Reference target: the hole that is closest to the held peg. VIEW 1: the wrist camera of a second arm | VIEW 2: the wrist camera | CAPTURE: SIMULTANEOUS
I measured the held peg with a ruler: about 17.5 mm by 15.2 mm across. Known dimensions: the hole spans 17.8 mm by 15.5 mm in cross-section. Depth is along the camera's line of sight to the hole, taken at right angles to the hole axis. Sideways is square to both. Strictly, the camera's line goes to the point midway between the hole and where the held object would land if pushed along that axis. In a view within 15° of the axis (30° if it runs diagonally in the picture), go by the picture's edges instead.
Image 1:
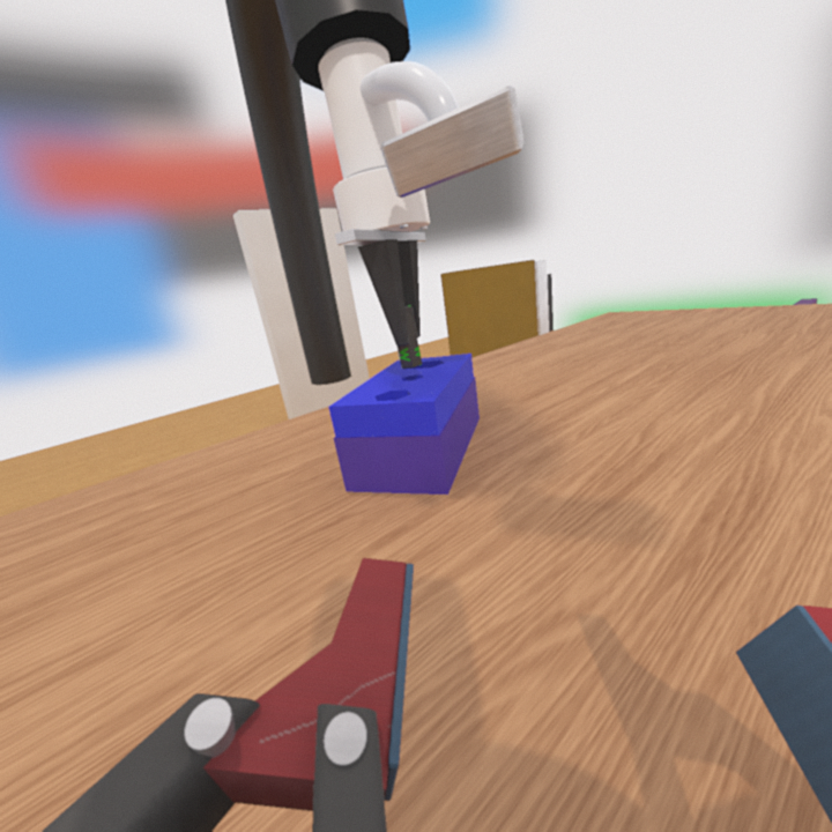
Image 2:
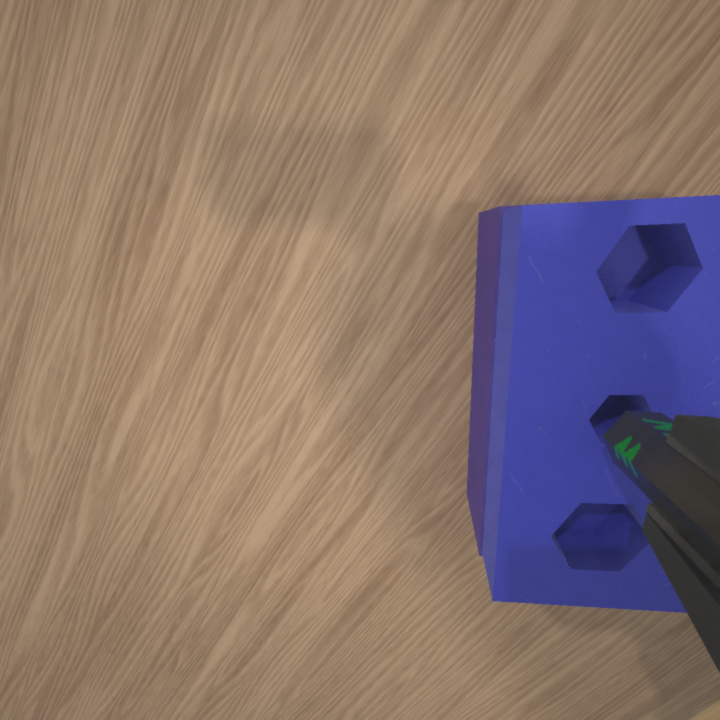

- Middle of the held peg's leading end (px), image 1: (411, 366)
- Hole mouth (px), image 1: (412, 377)
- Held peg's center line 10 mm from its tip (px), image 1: (408, 352)
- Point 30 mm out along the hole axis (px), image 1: (405, 336)
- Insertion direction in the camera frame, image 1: [0.15, 0.93, 0.32]
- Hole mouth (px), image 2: (621, 420)
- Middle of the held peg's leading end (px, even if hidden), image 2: (635, 436)
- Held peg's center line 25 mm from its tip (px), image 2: (706, 494)
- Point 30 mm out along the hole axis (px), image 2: (693, 484)
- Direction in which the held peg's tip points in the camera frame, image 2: [0.07, -0.29, 0.95]
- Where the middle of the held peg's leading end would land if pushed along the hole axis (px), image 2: (618, 421)
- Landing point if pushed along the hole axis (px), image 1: (413, 377)

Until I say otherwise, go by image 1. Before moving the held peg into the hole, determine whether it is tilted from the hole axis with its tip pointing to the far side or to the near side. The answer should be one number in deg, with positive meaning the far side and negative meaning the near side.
+1

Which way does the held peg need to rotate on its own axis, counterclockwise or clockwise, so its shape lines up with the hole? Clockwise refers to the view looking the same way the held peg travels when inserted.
Counterclockwise

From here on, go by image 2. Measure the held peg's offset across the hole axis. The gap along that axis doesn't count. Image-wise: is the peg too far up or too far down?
Too far down
